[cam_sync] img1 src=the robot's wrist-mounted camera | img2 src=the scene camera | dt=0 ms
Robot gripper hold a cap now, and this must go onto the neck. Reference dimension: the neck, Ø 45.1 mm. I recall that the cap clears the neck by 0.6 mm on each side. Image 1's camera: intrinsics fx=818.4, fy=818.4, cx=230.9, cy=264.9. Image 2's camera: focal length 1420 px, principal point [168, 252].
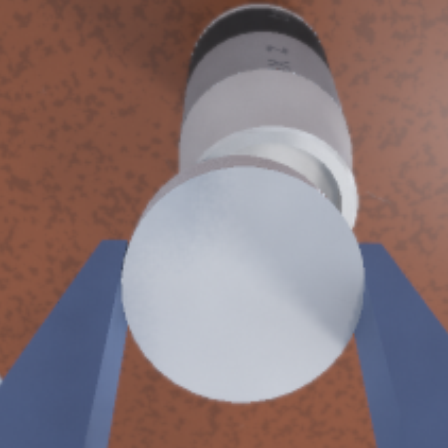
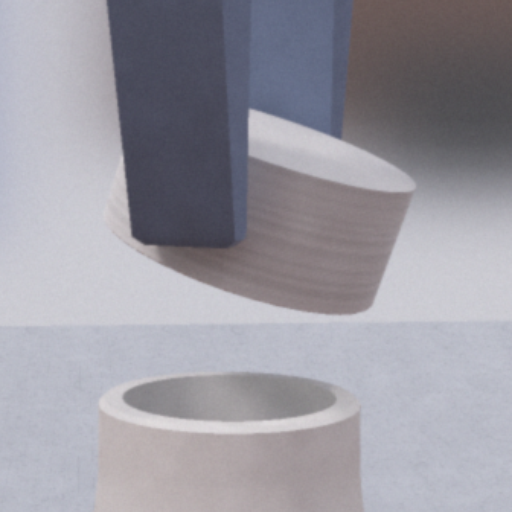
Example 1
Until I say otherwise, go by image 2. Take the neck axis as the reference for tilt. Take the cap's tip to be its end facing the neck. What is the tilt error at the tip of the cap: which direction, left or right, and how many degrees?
Left, 18°
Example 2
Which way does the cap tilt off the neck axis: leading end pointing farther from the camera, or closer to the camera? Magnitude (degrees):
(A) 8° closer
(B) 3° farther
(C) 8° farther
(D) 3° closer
C
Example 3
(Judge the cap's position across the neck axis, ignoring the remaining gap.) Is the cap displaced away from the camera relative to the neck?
Yes
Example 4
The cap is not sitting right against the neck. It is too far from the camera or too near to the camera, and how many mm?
Too far from the camera, by 7.7 mm.
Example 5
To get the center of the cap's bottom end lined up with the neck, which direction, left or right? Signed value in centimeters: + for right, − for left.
-0.15
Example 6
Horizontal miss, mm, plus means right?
1.5 mm
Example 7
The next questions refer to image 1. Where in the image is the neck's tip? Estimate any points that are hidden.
[269, 210]
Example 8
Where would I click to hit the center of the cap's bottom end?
[239, 263]
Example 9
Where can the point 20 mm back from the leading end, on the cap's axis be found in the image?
[243, 286]
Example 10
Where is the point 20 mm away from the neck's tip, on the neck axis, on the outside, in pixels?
[272, 251]
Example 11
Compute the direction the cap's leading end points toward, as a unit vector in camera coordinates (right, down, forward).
[-0.03, -0.24, 0.97]
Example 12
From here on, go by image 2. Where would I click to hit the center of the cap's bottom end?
[238, 256]
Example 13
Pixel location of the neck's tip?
[229, 396]
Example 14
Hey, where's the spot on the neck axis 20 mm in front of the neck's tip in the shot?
[229, 281]
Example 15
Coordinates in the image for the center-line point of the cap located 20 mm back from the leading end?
[274, 149]
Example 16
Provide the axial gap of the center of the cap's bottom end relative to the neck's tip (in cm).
2.35 cm
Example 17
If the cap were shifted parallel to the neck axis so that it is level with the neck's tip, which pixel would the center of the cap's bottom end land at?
[237, 387]
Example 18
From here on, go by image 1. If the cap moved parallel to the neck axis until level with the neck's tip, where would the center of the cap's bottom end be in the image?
[238, 213]
